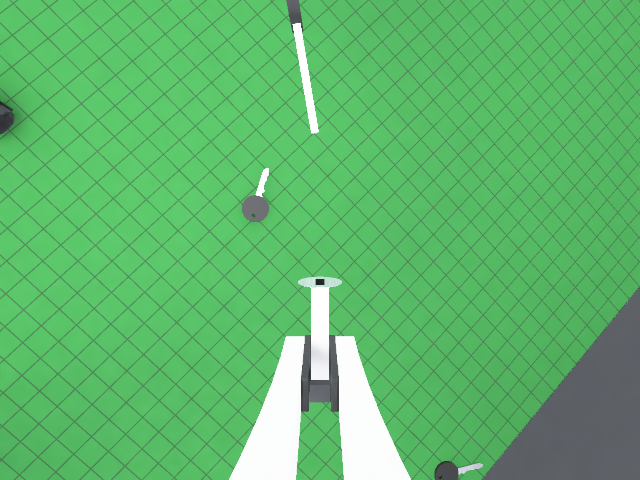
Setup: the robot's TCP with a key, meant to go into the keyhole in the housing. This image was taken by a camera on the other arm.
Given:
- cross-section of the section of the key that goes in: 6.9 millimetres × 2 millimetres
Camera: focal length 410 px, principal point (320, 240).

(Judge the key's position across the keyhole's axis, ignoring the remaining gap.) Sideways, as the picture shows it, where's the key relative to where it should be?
Too far left

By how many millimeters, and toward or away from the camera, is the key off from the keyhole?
2.9 mm toward the camera.

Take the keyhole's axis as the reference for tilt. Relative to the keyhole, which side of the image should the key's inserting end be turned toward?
Left

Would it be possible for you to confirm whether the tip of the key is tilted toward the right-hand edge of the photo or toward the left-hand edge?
It is tilted toward the right-hand edge.
